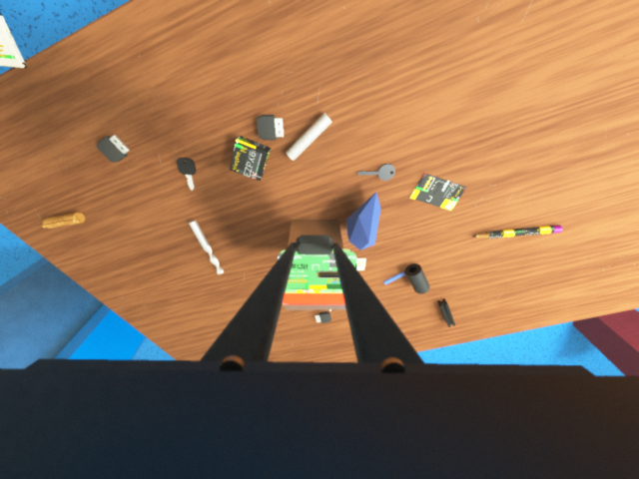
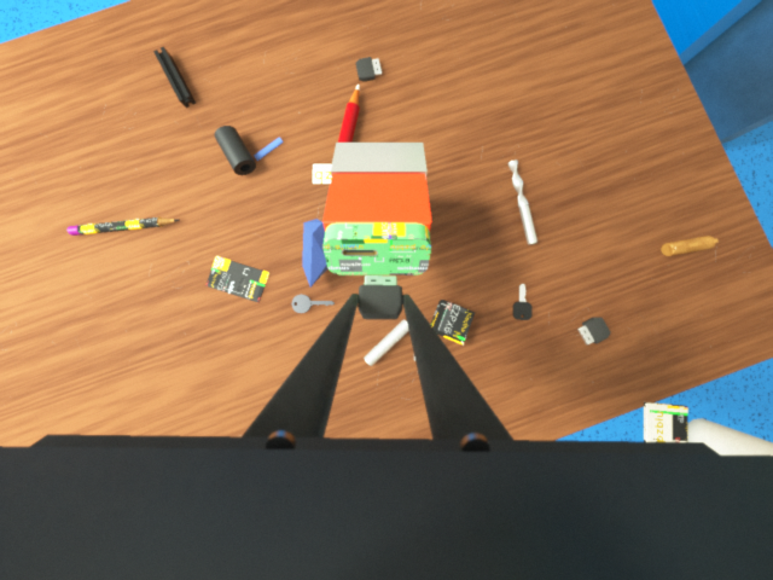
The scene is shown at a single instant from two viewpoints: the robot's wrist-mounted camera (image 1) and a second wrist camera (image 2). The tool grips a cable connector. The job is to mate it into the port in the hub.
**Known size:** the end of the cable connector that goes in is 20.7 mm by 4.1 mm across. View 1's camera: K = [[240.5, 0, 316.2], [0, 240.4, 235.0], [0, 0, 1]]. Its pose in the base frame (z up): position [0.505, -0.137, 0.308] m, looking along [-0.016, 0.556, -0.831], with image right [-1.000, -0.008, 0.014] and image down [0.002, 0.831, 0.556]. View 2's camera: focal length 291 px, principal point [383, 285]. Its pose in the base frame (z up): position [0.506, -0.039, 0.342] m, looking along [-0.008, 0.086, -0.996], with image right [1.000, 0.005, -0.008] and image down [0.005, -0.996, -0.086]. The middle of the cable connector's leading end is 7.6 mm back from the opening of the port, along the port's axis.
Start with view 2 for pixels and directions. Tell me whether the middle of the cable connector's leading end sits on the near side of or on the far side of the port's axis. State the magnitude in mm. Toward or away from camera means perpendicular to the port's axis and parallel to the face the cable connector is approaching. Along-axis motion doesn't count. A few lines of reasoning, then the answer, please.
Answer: View 2: leading end at [380, 277], port at [359, 252]
View 1: leading end at [314, 253], port at [330, 274]
Let g be the gap along the axis, d the offset away from view 2's camera, and s the offset to the right in view 2
s ≈ 14.1 mm
In view 2 it looks 14.6 mm out along the axis: 0.73 g + 0.68 d - 0.04 s = 14.6
In view 1 it looks 12.6 mm out along the axis: 0.27 g + 0.94 d - 0.2 s = 12.6
Solving: g = 7.5 mm, d = 14.3 mm
So: Far side, 14.3 mm
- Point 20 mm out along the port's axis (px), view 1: [332, 267]
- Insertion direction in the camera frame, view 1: [-0.01, 0.42, 0.91]
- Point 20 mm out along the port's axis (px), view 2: [357, 278]
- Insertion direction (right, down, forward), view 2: [0.01, -0.80, 0.60]
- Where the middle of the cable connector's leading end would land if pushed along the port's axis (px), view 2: [381, 268]
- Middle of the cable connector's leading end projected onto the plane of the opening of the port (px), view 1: [314, 257]
